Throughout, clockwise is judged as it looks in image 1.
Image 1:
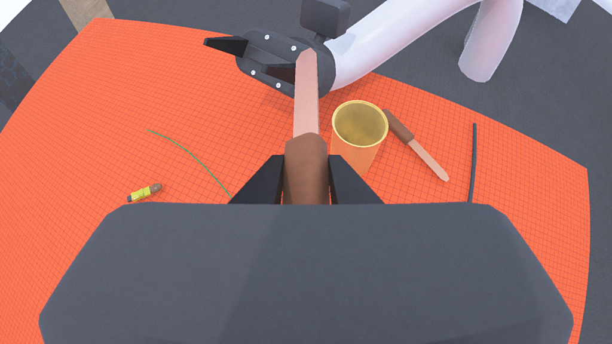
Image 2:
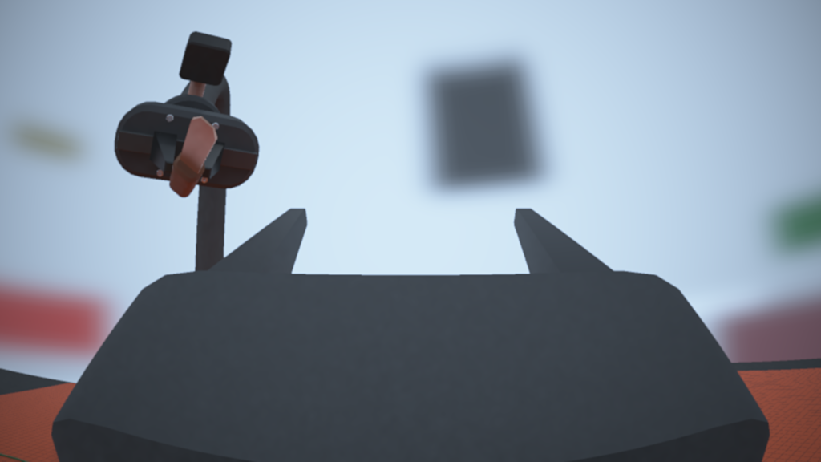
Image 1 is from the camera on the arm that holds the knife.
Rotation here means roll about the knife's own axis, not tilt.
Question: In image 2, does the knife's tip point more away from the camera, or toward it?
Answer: toward

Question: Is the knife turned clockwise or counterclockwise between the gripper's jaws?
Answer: counterclockwise
